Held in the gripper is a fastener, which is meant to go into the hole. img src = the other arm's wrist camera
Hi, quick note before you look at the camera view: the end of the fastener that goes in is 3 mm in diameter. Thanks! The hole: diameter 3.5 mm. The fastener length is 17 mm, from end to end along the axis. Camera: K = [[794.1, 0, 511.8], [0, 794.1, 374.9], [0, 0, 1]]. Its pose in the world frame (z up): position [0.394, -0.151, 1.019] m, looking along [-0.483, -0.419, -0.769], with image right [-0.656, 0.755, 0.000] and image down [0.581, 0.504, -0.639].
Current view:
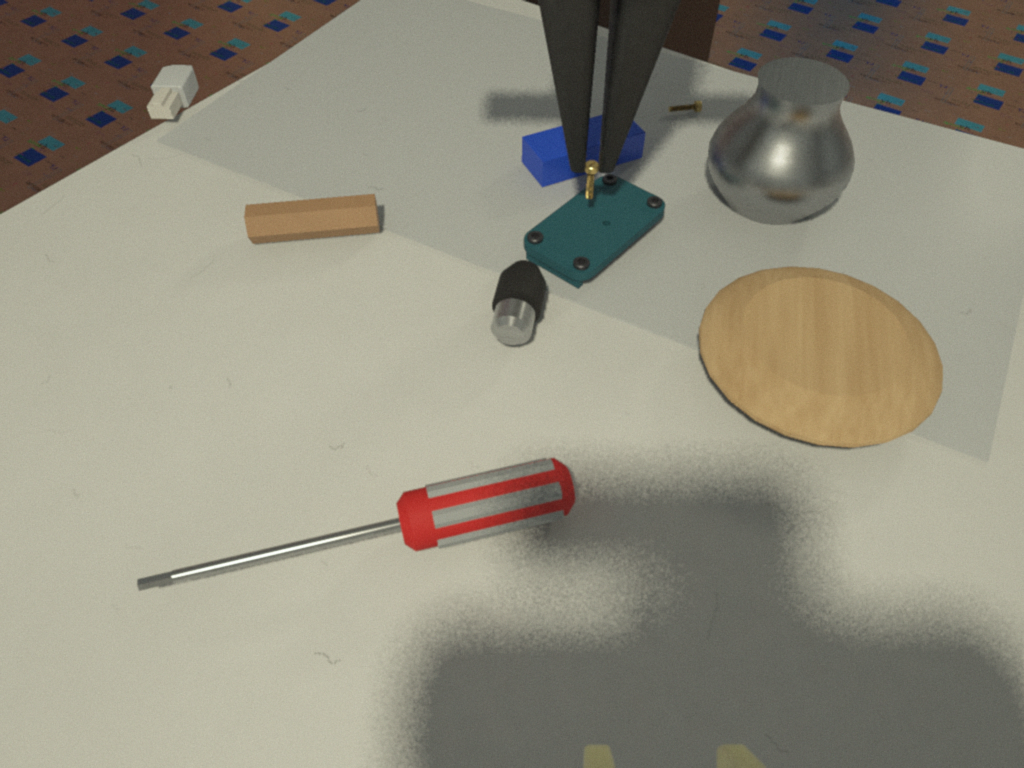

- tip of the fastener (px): (589, 197)
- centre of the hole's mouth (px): (606, 223)
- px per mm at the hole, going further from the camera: 1.5
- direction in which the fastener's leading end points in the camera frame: [0.01, 0.62, 0.79]
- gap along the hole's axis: 10.8 mm
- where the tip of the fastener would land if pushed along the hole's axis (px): (587, 217)
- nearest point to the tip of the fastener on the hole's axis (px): (608, 202)
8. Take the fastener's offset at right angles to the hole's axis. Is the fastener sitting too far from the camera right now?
Yes
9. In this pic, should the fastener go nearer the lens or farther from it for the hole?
Nearer
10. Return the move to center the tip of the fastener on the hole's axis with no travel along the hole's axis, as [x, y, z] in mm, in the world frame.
[-2.3, 8.6, 0.0]
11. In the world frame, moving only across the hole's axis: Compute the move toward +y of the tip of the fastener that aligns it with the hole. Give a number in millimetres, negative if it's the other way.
+8.6
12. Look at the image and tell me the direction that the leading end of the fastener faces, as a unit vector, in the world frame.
[-0.03, -0.01, -1.00]
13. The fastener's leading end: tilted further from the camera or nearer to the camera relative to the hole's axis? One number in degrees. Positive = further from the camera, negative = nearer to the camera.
+2
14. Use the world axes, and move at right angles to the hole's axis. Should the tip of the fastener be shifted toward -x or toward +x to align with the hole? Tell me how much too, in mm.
2.3 mm -x
